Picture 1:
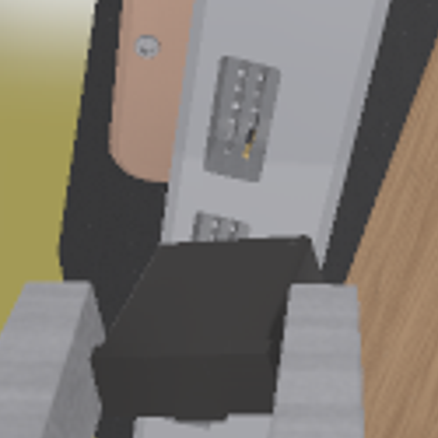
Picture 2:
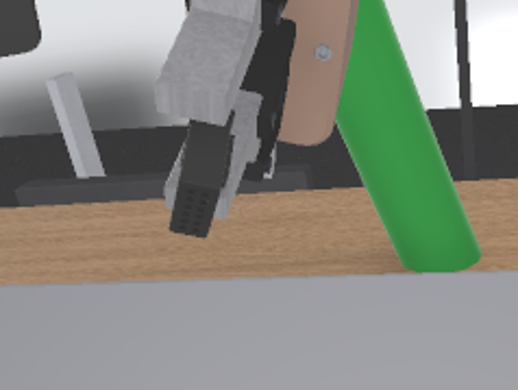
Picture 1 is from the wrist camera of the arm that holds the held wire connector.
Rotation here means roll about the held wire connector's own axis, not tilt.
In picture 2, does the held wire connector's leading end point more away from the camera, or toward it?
toward

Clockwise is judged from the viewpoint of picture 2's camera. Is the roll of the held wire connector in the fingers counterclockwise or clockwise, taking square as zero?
clockwise
